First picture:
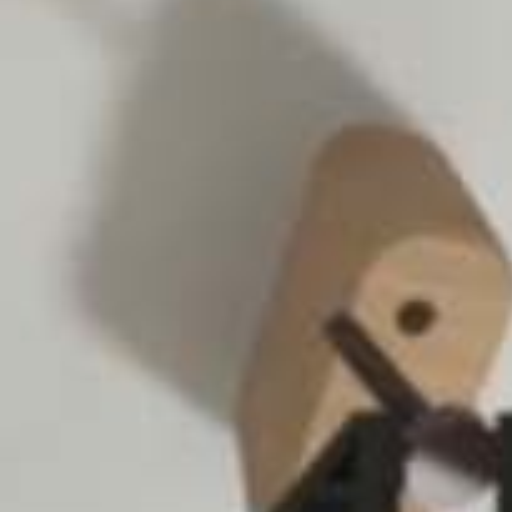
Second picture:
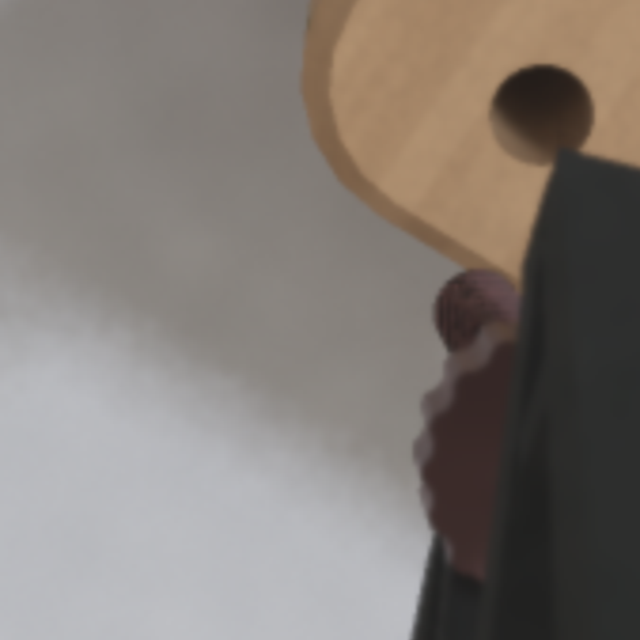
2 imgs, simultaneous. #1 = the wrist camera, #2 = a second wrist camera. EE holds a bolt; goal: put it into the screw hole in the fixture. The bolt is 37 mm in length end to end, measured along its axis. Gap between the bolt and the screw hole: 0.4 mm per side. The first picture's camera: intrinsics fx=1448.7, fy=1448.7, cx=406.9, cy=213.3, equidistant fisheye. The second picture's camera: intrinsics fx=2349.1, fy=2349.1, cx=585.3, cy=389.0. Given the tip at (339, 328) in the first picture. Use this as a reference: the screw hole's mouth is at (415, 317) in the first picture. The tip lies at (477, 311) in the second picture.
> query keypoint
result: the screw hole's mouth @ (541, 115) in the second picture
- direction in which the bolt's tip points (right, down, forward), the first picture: [-0.39, -0.35, 0.85]

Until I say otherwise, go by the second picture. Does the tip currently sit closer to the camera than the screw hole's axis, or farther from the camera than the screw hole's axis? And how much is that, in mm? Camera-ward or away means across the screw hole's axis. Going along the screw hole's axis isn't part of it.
9.6 mm farther

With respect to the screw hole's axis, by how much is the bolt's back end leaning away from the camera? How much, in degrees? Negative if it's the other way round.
-11.1
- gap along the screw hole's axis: 3.2 mm
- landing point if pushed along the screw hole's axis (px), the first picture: (336, 317)
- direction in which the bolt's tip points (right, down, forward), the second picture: [-0.15, -0.21, 0.97]

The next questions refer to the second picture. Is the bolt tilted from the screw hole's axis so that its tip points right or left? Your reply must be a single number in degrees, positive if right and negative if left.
-5.5
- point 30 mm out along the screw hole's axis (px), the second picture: (581, 322)

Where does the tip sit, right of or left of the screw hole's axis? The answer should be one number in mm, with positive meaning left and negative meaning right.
4.9
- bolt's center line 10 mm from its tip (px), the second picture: (497, 345)
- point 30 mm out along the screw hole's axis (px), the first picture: (463, 426)
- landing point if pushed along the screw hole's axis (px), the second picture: (475, 290)

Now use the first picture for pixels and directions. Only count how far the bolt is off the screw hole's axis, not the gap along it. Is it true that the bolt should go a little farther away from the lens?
Yes

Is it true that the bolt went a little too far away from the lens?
No
